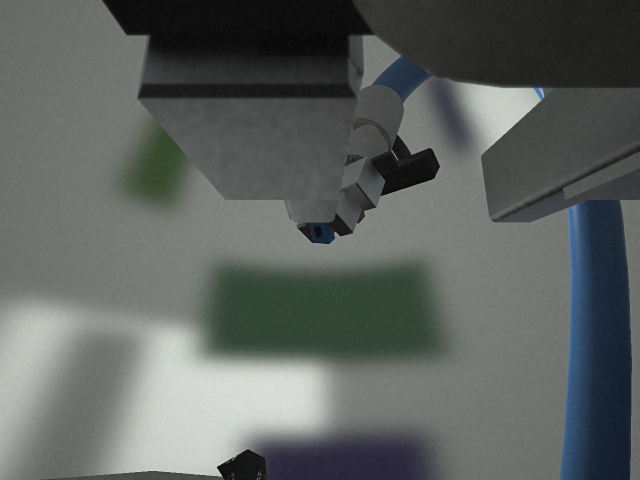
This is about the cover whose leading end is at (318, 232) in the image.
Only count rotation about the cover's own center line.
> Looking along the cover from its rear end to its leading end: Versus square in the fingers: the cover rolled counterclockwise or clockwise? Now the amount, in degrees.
15.7° counterclockwise

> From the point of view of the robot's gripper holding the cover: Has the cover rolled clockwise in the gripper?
no

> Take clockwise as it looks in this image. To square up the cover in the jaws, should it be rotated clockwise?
no

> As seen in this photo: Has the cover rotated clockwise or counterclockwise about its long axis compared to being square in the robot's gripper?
clockwise

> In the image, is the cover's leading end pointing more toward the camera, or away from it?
toward
